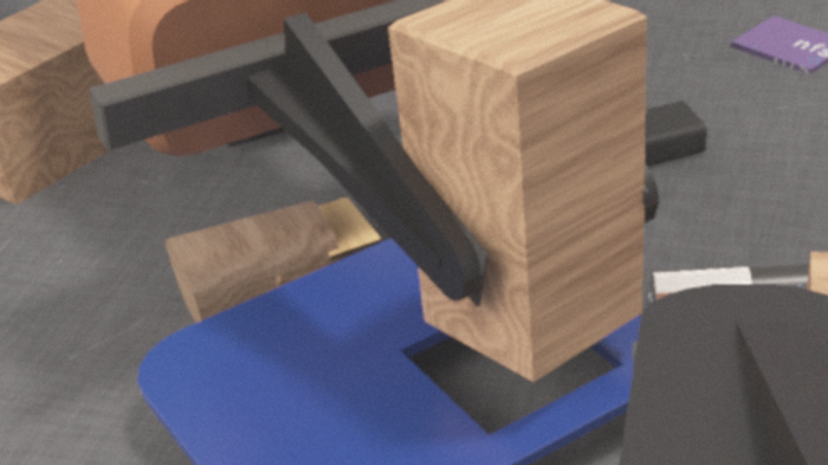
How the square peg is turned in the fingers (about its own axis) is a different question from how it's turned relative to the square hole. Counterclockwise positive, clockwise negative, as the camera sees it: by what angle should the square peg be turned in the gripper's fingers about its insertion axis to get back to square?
-10°

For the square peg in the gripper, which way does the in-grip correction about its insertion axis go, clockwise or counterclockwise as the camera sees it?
clockwise

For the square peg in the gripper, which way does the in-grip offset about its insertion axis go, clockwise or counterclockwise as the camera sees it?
counterclockwise

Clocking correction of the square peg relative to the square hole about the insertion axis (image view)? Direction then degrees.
CW 10 deg

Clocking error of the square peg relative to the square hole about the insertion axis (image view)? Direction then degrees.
CCW 10 deg

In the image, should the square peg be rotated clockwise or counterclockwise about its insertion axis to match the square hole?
clockwise

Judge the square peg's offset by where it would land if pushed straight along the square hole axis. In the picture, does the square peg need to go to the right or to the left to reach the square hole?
It needs to go to the left.

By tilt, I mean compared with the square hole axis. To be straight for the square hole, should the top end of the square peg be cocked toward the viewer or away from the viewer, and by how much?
Toward the viewer, 4°
